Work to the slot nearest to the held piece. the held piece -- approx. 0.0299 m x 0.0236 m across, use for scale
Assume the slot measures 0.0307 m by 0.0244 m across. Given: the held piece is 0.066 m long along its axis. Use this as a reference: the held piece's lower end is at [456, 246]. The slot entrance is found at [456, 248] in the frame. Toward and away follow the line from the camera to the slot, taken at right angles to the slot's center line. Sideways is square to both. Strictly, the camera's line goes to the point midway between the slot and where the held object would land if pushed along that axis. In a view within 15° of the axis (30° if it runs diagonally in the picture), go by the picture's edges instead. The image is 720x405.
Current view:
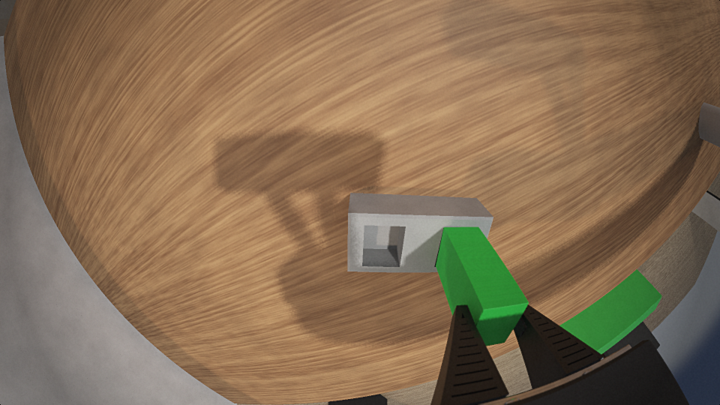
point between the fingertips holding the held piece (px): [486, 307]
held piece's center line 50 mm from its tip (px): [484, 303]
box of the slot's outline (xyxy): [434, 227, 479, 266]
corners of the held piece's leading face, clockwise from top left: [443, 226], [478, 226], [467, 264], [435, 265]
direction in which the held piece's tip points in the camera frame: [0.01, -0.43, 0.90]
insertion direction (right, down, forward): [0.01, -0.43, 0.90]
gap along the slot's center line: 0.2 mm
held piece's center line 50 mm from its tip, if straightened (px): [484, 303]
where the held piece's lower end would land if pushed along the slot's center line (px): [456, 246]
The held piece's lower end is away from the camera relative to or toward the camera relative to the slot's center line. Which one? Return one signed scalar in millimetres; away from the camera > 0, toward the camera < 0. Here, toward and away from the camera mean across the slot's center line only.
-0.9
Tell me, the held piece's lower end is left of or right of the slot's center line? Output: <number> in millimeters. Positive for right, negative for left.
0.5
